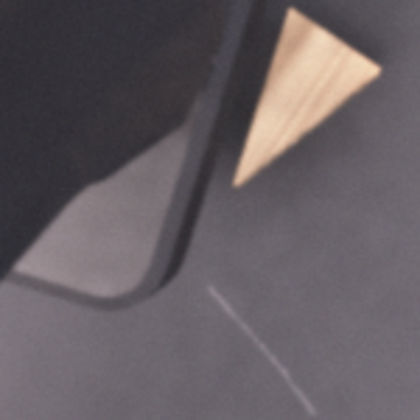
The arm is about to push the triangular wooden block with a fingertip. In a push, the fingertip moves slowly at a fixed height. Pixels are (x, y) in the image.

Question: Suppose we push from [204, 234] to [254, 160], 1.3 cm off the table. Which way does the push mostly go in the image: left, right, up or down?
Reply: up

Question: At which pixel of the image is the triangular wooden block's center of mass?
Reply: [302, 90]

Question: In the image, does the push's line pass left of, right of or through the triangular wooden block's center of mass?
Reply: Through it

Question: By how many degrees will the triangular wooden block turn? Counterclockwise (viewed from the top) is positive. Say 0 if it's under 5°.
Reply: 0
